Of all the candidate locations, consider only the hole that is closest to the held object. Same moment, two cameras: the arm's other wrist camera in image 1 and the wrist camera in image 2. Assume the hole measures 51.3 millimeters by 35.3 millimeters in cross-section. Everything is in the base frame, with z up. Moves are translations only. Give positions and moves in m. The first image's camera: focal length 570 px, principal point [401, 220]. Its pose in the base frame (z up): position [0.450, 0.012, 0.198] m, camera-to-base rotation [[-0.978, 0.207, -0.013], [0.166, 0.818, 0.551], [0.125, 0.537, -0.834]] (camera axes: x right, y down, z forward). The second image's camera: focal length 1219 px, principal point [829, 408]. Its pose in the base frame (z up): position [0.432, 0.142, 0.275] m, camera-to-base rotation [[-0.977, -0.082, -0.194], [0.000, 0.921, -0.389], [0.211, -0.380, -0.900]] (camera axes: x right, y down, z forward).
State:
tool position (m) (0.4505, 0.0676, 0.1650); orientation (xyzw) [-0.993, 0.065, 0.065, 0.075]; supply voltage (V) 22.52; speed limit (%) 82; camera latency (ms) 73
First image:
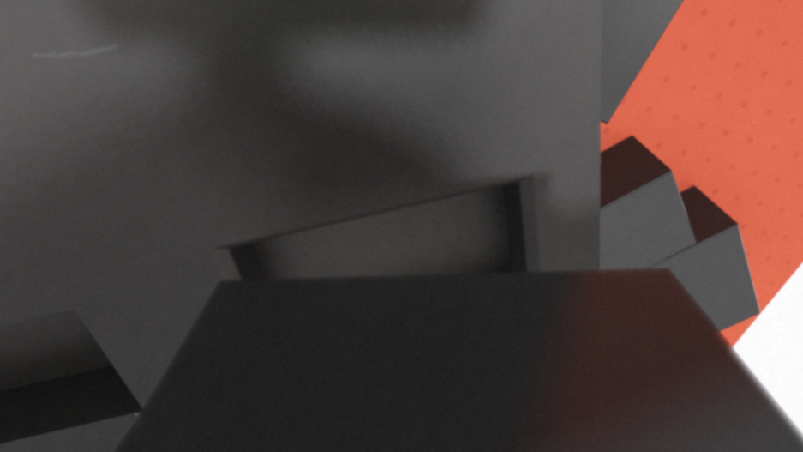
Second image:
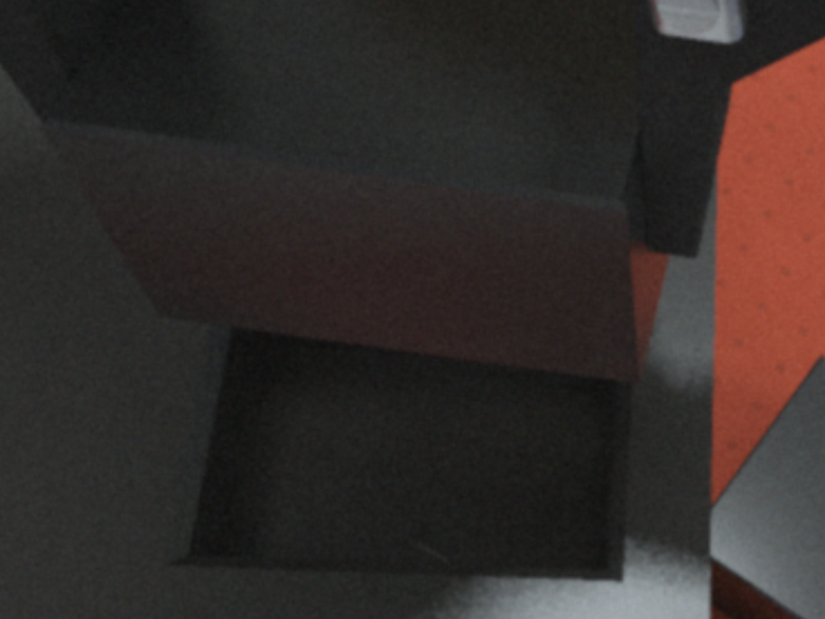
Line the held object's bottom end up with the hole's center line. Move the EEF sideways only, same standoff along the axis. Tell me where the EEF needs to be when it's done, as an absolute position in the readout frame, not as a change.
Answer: (0.4550, 0.0794, 0.1650)

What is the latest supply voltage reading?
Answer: 22.52 V
